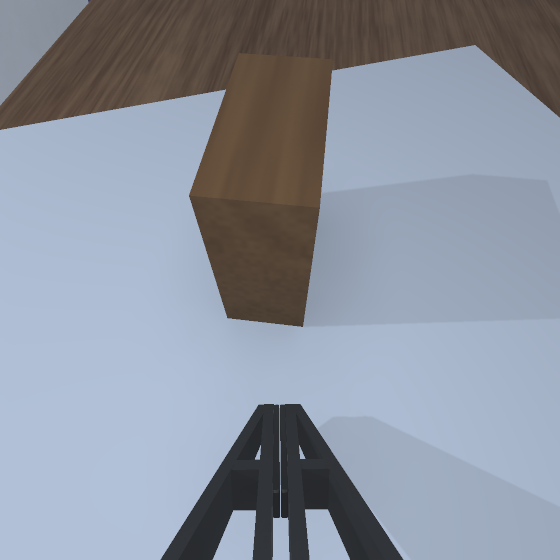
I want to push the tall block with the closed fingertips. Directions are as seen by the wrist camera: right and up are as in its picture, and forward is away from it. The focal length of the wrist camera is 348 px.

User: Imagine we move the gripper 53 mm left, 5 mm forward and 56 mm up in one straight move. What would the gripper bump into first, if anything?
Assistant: Nothing

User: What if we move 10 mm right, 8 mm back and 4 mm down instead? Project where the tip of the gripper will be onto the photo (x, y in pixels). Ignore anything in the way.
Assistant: [314, 439]

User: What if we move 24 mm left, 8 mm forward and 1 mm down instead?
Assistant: [208, 410]

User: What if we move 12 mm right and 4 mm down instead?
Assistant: [319, 428]

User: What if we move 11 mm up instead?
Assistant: [279, 380]

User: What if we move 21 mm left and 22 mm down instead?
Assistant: [211, 484]
